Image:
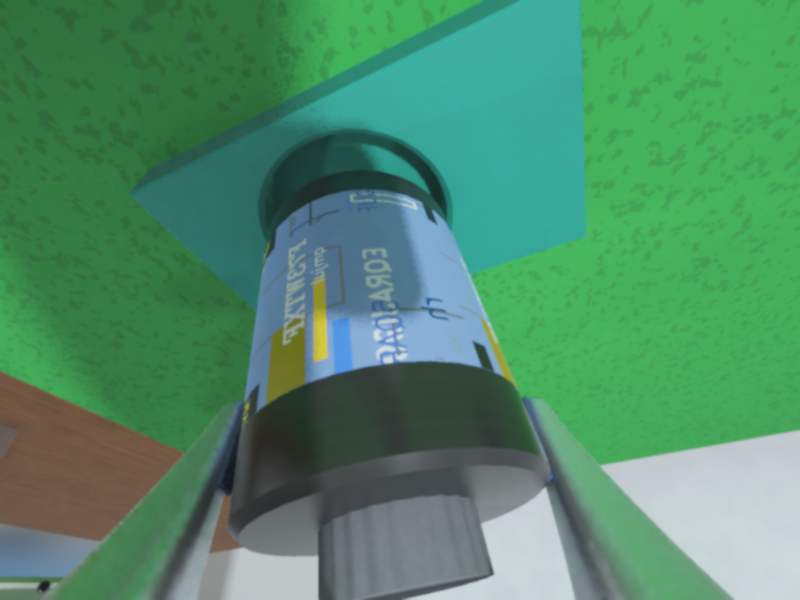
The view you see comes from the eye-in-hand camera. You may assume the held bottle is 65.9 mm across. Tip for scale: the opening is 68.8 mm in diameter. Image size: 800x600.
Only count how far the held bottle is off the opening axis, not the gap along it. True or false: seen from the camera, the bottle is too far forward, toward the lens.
False
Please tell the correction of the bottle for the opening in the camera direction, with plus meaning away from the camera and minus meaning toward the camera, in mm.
-3.7 mm
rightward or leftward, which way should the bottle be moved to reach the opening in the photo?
leftward
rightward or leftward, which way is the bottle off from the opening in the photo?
rightward
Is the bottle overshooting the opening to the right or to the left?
right
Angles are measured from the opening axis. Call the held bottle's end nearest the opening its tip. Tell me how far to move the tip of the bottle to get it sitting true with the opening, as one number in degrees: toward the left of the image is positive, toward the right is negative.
-5.3°
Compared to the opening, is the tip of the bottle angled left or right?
Left.
